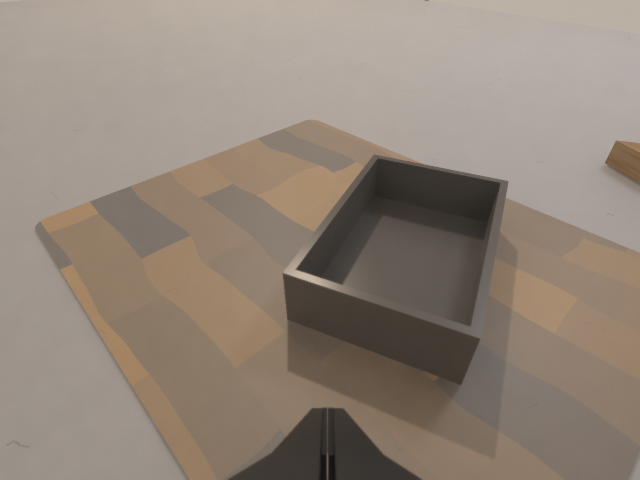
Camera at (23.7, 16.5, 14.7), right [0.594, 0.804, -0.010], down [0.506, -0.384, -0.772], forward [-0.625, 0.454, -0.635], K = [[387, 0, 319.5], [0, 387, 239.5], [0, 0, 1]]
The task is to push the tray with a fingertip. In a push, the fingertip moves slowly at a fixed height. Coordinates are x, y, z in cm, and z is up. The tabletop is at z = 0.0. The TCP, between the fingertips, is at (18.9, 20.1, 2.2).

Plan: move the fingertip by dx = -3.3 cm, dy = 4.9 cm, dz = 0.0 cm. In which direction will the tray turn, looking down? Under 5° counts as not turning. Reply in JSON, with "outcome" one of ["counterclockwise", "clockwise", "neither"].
{"outcome": "neither"}

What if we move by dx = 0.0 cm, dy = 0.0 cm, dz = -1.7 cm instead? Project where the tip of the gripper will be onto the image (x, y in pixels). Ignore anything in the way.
(327, 442)
